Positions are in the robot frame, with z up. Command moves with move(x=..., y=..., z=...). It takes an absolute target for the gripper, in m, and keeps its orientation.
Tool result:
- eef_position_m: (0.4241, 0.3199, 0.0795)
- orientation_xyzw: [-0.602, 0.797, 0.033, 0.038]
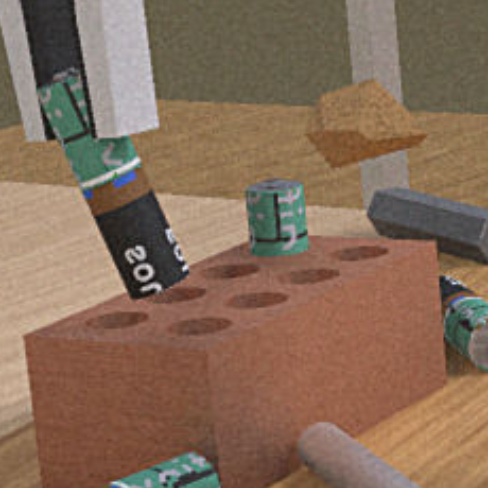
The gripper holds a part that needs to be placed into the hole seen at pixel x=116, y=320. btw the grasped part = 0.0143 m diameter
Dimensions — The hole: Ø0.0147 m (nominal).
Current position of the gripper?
(0.4241, 0.3199, 0.0795)
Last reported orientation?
[-0.602, 0.797, 0.033, 0.038]
